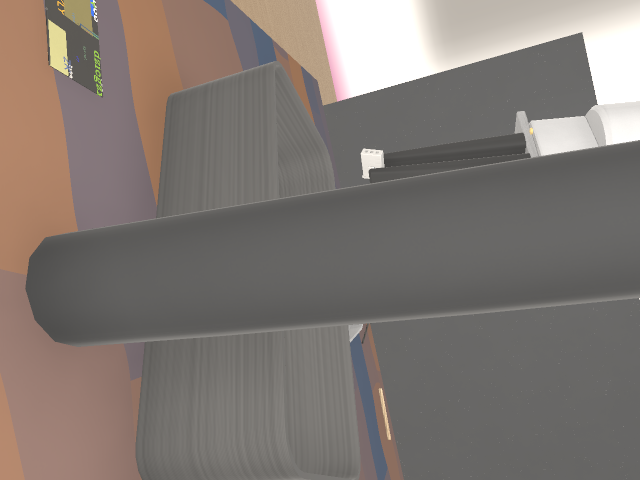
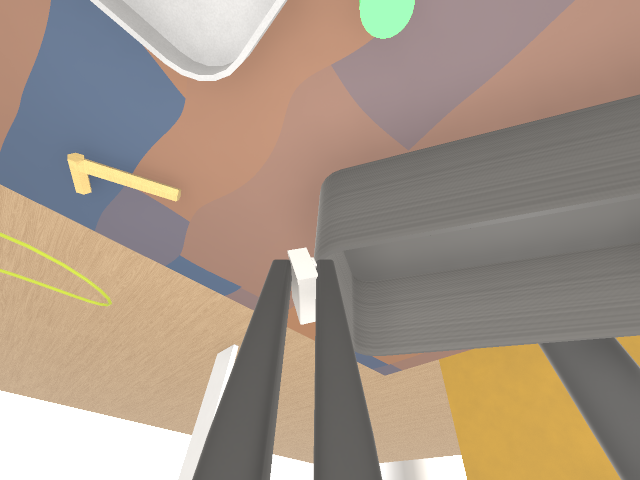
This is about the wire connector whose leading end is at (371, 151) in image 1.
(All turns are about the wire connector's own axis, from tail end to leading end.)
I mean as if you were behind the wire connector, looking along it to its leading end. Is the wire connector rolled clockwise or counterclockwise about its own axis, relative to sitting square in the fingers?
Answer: counterclockwise

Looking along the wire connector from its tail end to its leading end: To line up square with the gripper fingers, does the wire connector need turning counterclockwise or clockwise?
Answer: clockwise

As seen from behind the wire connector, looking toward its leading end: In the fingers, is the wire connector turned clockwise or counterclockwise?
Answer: counterclockwise
